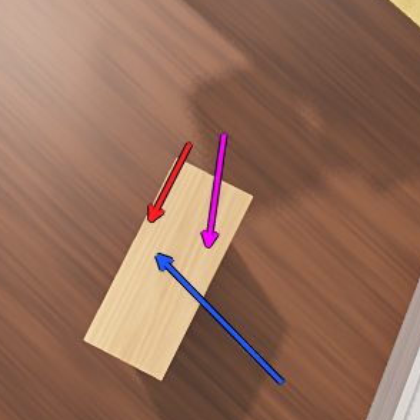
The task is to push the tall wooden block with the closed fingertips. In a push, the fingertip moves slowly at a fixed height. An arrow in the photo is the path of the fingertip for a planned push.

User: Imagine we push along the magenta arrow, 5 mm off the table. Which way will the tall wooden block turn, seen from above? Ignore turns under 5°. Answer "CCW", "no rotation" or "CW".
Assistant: CW
